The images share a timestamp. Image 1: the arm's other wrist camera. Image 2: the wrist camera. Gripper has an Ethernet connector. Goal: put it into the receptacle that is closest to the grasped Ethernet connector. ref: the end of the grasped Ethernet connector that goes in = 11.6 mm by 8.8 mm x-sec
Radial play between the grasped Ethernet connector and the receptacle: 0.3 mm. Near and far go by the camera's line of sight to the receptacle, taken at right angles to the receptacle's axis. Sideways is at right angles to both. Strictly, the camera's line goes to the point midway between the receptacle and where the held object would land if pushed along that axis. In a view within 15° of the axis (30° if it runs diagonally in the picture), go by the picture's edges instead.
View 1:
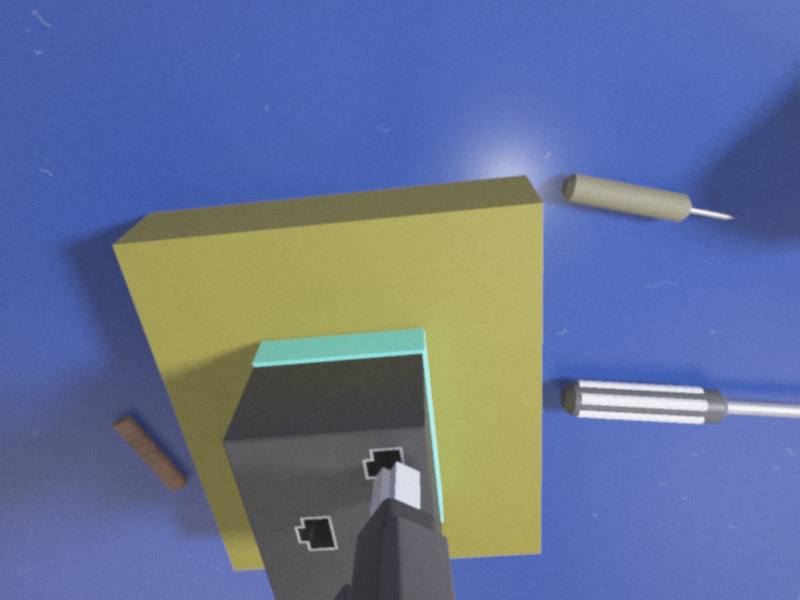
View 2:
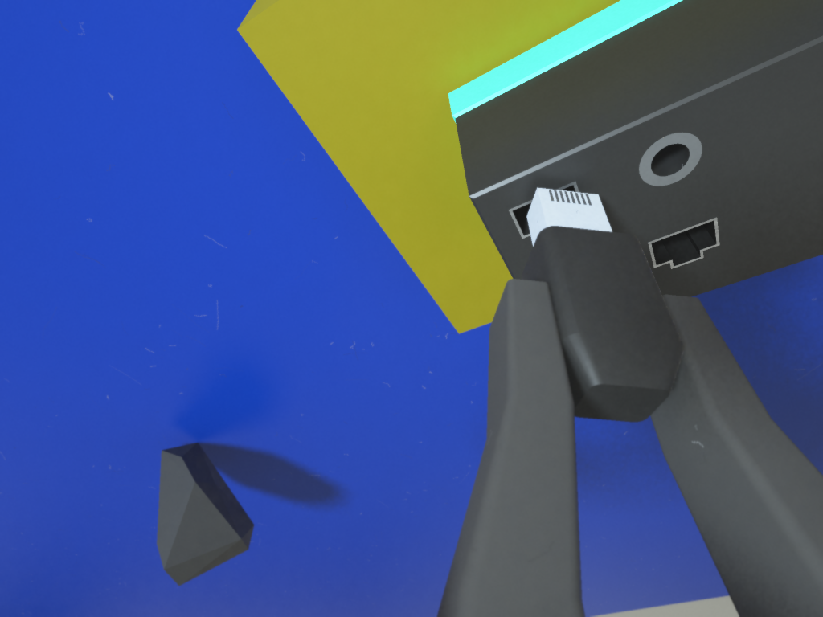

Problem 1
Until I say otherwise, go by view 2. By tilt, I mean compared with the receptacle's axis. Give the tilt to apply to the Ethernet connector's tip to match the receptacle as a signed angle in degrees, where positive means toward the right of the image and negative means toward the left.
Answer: -3.2°
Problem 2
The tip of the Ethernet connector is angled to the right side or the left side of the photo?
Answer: It is angled to the right side.
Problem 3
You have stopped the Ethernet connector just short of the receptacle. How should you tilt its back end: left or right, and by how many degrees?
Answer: Right, 3.2°
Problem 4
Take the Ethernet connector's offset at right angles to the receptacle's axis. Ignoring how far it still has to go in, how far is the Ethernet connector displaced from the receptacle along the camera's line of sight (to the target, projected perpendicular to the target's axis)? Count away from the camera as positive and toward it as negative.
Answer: -2 mm
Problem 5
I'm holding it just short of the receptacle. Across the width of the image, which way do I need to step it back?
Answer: To the left.
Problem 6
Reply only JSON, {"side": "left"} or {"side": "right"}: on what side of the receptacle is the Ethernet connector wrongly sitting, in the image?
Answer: {"side": "right"}
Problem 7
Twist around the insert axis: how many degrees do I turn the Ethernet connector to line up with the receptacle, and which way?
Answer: 34.9°, counterclockwise
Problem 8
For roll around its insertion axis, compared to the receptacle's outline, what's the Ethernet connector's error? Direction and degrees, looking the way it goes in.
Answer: Clockwise 34.9°
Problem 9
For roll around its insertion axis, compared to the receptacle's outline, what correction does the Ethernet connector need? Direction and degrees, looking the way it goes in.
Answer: Counterclockwise 34.9°
